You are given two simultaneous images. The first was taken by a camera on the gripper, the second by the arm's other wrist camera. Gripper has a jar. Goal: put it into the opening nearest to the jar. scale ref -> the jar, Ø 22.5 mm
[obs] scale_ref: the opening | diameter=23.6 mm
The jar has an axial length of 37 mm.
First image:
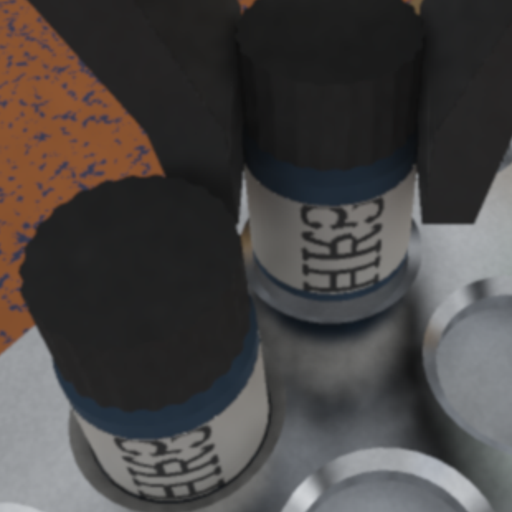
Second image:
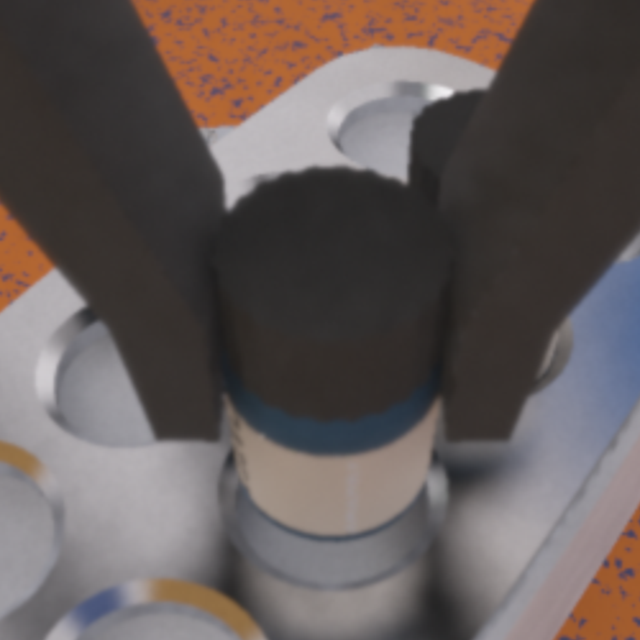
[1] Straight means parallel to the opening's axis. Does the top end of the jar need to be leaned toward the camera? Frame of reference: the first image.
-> Yes
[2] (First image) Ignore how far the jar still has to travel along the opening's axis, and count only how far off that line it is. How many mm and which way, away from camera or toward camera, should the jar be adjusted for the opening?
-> 2 mm away from the camera.
